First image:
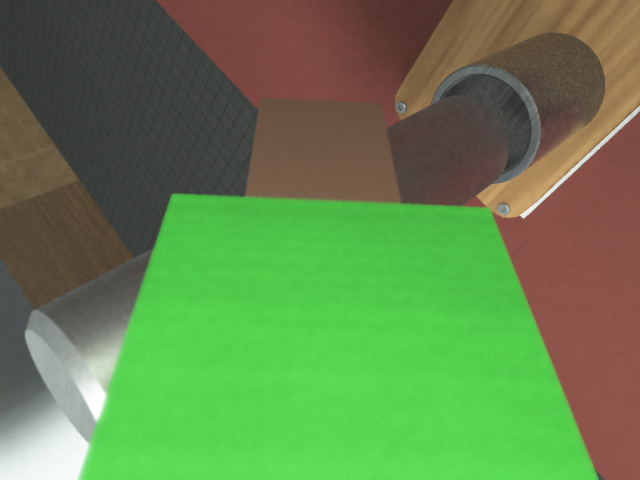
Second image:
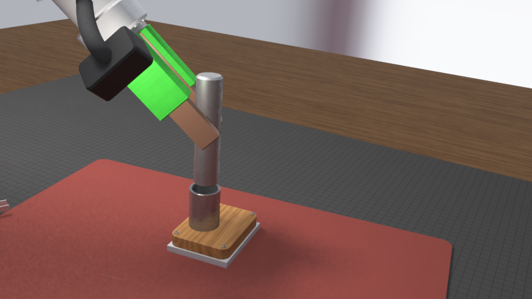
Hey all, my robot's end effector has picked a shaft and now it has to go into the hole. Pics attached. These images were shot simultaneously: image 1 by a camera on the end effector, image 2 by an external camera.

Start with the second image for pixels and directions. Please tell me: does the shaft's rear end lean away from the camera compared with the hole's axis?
Yes
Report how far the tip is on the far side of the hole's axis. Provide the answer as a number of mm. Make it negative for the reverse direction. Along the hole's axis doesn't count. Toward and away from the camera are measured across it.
3
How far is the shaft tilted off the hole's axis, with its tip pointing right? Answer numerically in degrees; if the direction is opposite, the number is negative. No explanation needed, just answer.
0
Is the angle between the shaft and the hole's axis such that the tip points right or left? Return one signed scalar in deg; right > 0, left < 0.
0
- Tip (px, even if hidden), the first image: (466, 141)
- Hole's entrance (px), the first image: (480, 127)
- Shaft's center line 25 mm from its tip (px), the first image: (409, 177)
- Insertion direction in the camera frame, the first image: [0.68, -0.41, 0.61]
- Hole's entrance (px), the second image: (204, 187)
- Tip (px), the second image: (206, 182)
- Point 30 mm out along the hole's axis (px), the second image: (205, 160)
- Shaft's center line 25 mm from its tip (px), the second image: (206, 159)
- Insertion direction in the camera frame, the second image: [-0.06, 0.92, 0.39]
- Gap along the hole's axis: 4 mm
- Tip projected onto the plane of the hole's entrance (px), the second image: (206, 186)
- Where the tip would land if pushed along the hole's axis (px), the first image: (474, 137)
